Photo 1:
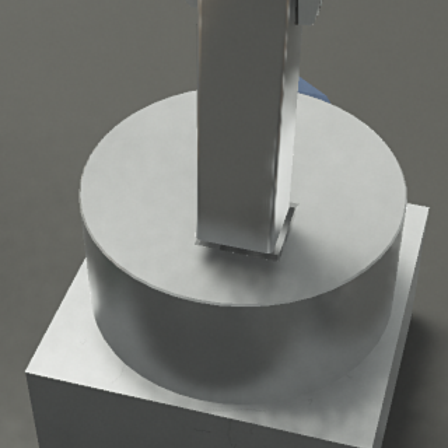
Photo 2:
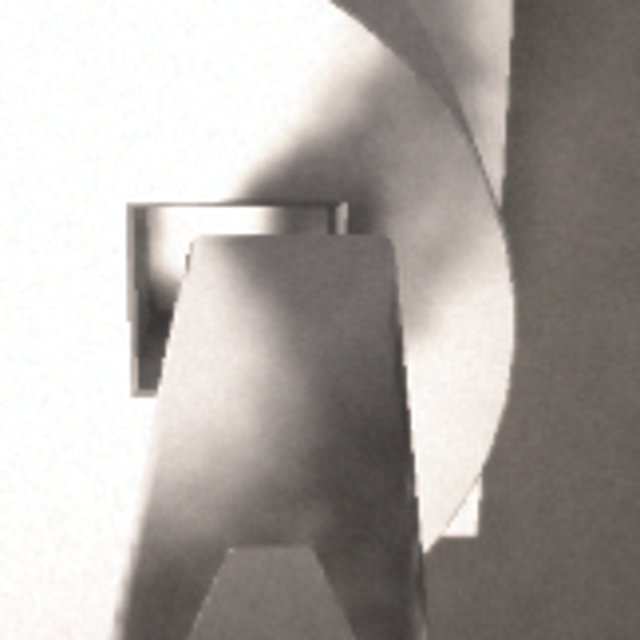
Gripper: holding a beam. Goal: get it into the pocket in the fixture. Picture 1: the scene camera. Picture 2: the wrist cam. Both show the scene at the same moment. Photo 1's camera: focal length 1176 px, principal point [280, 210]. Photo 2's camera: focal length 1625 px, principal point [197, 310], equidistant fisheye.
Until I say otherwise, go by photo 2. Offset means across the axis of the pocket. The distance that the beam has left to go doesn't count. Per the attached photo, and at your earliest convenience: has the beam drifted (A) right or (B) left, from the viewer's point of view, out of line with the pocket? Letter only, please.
A
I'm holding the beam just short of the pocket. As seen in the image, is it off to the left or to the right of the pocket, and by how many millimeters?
To the right, 5.7 mm
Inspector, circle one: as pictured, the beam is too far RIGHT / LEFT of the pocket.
Right
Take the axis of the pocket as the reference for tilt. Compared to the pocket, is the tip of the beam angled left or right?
Right.
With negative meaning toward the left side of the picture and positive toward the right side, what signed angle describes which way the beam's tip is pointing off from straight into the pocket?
+2°
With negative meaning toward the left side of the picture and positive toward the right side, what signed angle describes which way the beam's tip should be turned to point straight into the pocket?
-2°
